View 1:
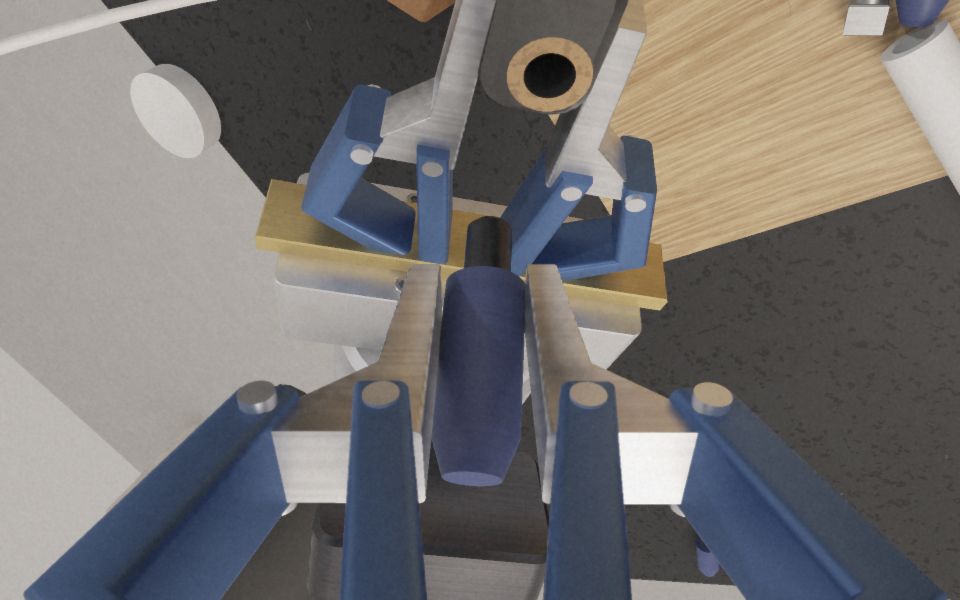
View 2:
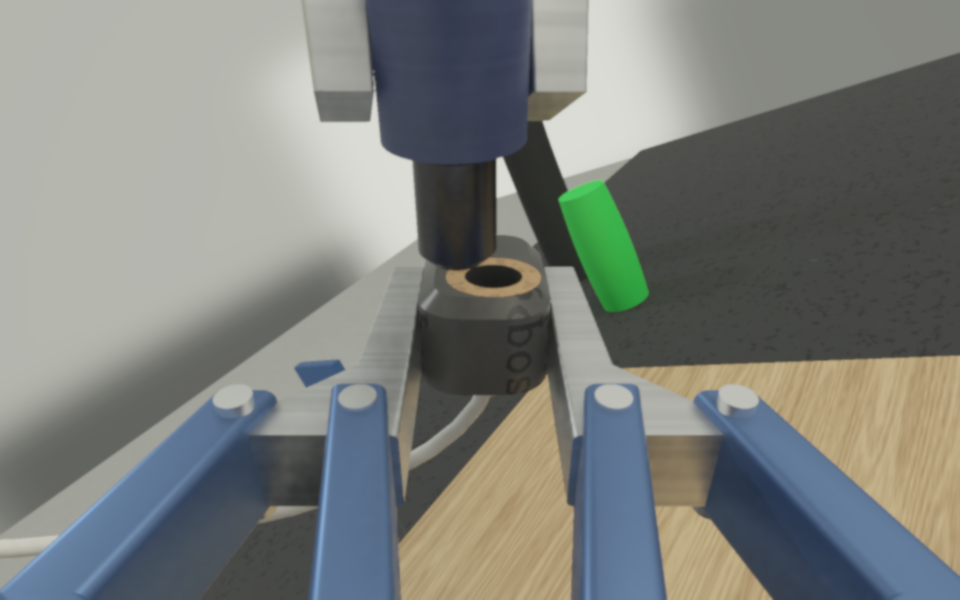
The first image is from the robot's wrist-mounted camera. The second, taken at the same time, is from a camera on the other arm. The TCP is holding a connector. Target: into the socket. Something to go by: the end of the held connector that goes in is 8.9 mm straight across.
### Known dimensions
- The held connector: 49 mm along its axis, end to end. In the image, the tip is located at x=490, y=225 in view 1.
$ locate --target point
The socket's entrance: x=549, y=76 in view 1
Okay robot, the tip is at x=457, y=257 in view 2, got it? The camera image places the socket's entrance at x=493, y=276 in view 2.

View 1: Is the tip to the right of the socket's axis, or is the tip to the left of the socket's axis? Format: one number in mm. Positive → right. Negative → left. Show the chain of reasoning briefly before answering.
Tip at x=490, y=225, socket at x=549, y=76
Gap along the axis ≈ 13.9 mm
Pushed straight in, it lands at x=492, y=175
Its miss has a component of 57.3 px left
Scale that way ≈ 5.21 px/mm
Offset = 57.3 / 5.21 = 11.0 mm
Answer: -11.0

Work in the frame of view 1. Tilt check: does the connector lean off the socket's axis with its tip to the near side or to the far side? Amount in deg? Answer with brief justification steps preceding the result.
Tip at x=490, y=225
30 mm back along its center line: x=480, y=367
If it were straight, that would be at x=485, y=358
The difference has a component of 10.0 px to the far side
At about 2.92 px/mm, that's 10.0 / 2.92 = 3.4 mm
Its rear end leans asin(3.4 / 30) = 7° that way, so its tip points to the near side
Answer: Near side, 7°

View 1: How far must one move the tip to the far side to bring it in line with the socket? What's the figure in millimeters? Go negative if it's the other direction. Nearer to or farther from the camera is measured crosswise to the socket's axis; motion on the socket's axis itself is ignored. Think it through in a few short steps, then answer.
View 1: tip at x=490, y=225, socket at x=549, y=76
View 2: tip at x=457, y=257, socket at x=493, y=276
Let g be the gap along the axis, d the offset away from view 1's camera, and s the offset to the right in view 1
s ≈ -11.0 mm
In view 1 it looks 26.5 mm out along the axis: 0.58 g + 0.81 d + 0.06 s = 26.5
In view 2 it looks 2.2 mm out along the axis: 0.91 g - 0.39 d + 0.11 s = 2.2
Solving: g = 13.9 mm, d = 23.6 mm
Answer: -23.6

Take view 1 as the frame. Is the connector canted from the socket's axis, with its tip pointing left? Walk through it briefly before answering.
Tip at x=490, y=225
30 mm back along its center line: x=480, y=367
If it were straight, that would be at x=485, y=358
The difference has a component of 6.7 px left
At about 5.85 px/mm, that's 6.7 / 5.85 = 1.1 mm
Its rear end leans asin(1.1 / 30) = 2° that way, so its tip points right
Answer: No
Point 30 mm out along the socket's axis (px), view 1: x=555, y=199
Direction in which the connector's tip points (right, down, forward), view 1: [0.07, -0.88, 0.48]
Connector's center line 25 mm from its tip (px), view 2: x=450, y=21
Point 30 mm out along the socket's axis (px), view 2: x=495, y=79
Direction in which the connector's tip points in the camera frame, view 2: [0.01, 0.84, 0.55]
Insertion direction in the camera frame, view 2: [0.00, 0.90, 0.44]
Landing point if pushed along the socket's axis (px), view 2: x=459, y=360

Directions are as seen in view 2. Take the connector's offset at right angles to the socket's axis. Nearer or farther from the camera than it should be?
nearer

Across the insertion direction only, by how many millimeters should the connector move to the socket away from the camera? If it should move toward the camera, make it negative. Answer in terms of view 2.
+25.6 mm

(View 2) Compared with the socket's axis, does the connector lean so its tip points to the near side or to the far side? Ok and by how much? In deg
Far side, 7°

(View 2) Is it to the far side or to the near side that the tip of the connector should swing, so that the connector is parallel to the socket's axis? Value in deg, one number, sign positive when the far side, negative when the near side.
-7
